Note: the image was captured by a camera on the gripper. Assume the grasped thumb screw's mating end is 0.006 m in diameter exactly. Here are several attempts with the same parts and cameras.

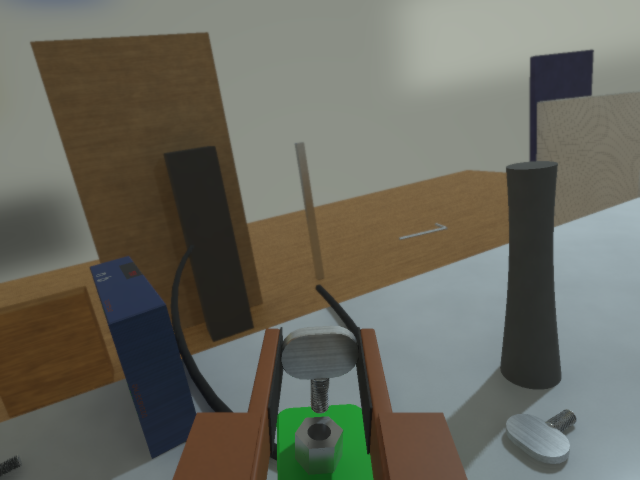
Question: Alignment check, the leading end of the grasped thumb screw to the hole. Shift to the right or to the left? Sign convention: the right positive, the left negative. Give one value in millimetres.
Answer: -0.1
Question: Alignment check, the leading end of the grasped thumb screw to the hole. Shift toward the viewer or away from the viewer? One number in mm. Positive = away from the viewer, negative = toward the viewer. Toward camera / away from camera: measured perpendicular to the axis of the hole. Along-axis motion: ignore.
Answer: -8.8
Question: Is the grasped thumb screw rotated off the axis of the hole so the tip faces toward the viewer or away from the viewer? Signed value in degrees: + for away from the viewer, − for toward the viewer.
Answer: 6
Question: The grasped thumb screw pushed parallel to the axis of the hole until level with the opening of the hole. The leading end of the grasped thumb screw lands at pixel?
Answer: [319, 411]

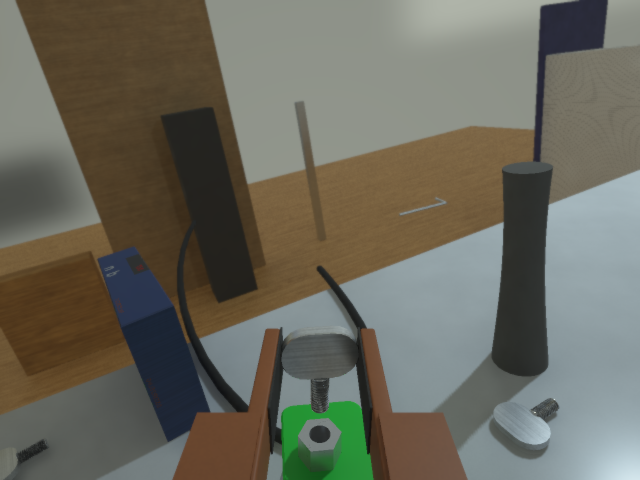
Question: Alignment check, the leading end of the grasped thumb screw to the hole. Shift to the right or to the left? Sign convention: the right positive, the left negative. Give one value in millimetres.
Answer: 0.0
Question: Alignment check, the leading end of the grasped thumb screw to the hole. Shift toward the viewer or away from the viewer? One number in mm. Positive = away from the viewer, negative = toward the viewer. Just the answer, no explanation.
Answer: 0.0
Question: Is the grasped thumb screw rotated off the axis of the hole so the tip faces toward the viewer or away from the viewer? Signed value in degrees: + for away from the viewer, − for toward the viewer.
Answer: 0
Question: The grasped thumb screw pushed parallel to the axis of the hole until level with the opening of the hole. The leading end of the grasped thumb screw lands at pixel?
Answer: [319, 433]

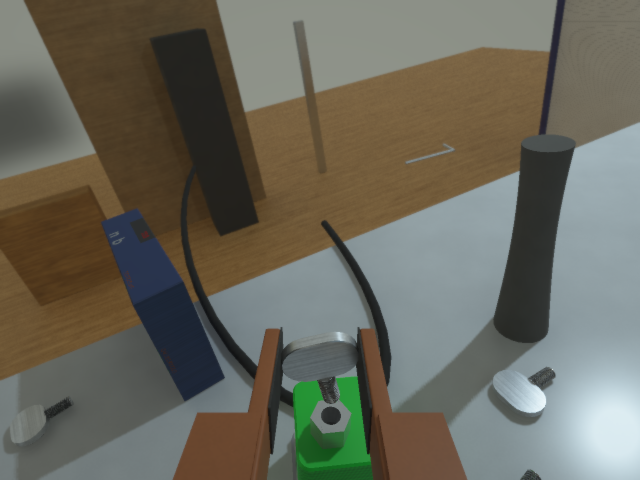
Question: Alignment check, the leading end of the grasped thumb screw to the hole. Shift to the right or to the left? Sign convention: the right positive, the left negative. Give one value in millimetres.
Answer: -0.1
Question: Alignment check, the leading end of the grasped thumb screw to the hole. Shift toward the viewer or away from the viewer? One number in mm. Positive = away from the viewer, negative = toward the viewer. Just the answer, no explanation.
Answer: 1.2
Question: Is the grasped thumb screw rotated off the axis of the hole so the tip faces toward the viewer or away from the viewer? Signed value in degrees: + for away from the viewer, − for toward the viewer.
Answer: 5
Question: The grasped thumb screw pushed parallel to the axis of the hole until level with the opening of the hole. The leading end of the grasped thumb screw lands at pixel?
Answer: [331, 418]

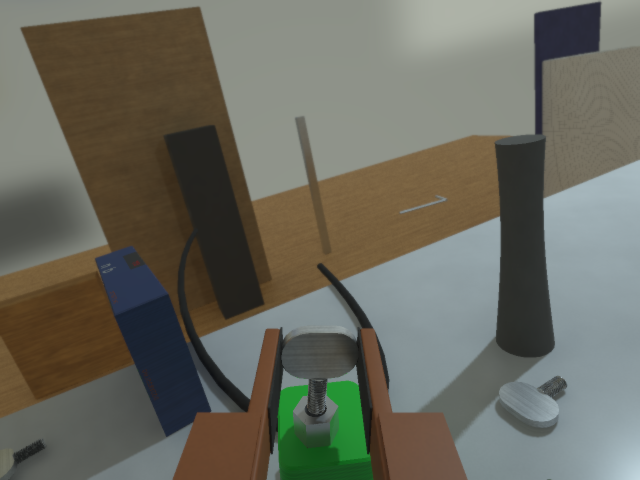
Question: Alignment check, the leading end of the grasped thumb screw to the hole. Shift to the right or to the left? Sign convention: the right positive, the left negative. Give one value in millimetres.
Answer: -0.2
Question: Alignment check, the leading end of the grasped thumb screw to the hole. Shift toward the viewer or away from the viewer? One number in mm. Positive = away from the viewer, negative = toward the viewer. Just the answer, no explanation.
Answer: 0.4
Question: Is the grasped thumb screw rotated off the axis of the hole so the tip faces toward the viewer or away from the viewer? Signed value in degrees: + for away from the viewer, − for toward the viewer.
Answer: 0
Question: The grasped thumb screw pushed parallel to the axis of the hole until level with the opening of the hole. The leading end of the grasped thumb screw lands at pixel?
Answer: [316, 409]

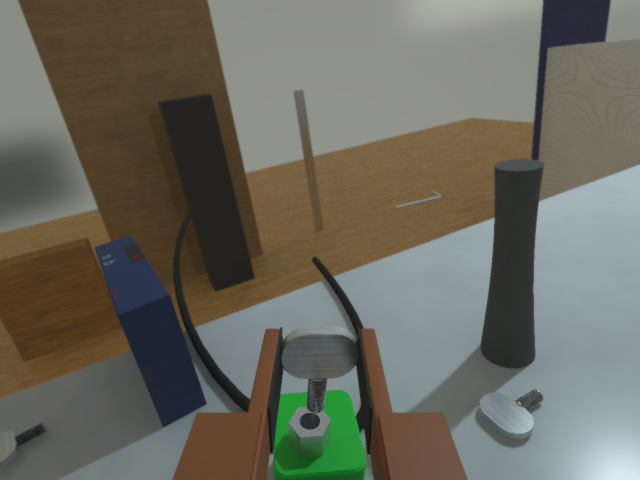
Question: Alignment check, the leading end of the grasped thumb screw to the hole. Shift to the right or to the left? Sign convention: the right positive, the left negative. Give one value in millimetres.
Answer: -1.7
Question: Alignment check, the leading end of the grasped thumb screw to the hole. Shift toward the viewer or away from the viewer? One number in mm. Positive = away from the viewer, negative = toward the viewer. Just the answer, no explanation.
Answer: 5.0
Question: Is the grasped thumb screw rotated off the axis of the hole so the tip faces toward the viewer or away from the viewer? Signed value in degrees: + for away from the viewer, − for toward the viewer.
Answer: -1
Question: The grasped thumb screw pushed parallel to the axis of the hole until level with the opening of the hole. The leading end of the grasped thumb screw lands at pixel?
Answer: [314, 433]

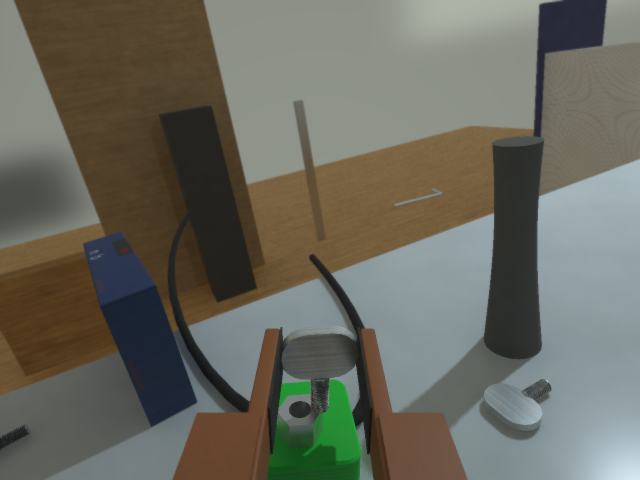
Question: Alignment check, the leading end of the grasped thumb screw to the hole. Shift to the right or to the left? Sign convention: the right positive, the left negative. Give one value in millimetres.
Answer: -6.4
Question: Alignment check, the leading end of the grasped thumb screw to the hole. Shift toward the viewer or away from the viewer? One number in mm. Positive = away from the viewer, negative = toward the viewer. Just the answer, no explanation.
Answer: -0.6
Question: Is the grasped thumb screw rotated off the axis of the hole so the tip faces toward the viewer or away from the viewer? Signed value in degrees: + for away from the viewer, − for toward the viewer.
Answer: 0
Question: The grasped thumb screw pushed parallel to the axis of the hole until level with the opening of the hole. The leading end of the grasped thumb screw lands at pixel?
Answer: [319, 407]

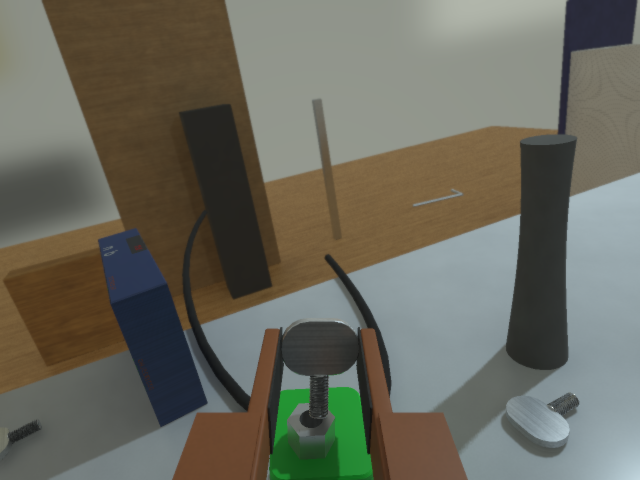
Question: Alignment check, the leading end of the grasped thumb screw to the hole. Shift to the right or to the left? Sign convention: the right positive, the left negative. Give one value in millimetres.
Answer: -2.2
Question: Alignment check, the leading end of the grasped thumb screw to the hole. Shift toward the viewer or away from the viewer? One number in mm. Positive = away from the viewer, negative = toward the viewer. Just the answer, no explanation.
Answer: -0.4
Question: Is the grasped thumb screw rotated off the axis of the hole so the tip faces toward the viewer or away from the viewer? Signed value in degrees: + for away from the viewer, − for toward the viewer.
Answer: -20
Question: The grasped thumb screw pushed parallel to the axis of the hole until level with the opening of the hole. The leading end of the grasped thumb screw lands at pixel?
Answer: [318, 417]

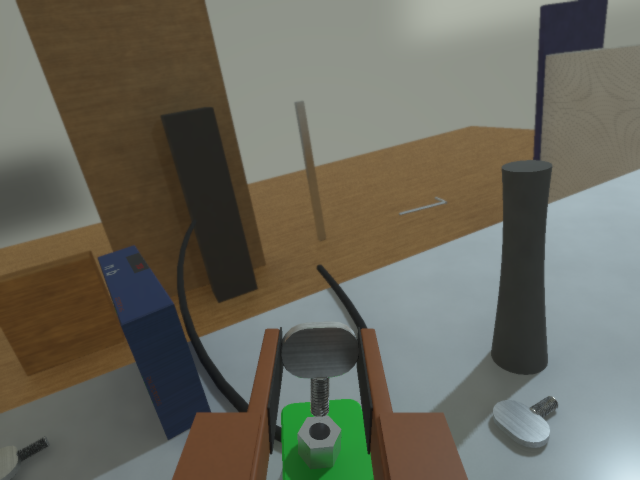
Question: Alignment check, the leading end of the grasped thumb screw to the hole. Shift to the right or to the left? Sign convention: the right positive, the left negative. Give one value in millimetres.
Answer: 0.0
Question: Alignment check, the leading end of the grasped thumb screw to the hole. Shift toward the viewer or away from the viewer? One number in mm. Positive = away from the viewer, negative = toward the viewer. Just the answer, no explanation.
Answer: 3.7
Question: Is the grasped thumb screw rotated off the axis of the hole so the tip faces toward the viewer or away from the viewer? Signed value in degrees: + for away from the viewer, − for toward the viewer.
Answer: -10
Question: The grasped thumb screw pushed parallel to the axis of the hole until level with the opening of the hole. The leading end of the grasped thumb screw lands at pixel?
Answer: [319, 440]
